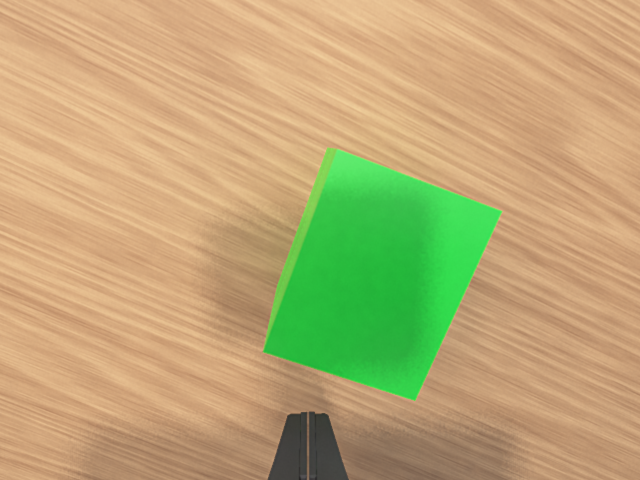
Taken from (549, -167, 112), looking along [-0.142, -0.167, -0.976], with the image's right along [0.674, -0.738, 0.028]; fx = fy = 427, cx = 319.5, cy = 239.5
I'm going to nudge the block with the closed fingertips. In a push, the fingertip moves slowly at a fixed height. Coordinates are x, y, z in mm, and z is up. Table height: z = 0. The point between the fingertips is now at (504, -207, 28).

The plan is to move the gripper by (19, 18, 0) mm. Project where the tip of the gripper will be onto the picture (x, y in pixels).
(303, 311)

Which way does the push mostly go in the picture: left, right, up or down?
up

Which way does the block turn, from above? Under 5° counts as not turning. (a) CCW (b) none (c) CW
c

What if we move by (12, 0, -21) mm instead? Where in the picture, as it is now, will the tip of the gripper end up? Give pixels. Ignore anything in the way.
(338, 342)

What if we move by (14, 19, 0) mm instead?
(284, 327)

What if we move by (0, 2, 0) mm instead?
(300, 417)

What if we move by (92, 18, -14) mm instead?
(530, 52)

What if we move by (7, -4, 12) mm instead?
(347, 449)
